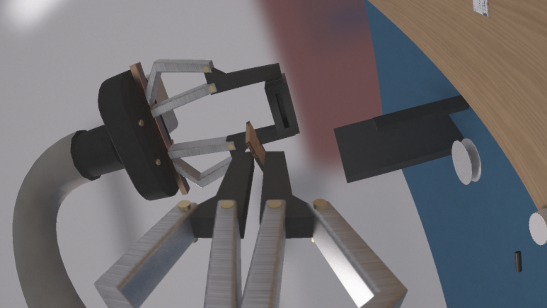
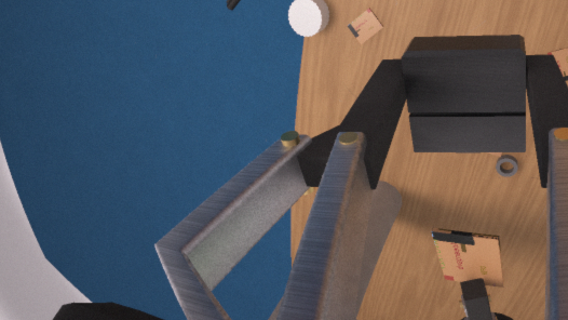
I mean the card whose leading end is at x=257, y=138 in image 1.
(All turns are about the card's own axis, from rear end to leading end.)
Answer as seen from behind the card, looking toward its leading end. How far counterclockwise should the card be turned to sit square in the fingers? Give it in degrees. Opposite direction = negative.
-24
